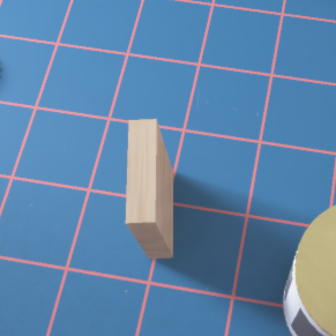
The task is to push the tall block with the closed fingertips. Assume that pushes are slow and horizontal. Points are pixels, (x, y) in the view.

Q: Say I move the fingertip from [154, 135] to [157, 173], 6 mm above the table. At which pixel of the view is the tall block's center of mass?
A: [152, 193]

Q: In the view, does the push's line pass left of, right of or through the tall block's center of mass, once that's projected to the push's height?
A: Through it

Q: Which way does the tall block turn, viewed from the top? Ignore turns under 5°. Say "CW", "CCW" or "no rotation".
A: no rotation
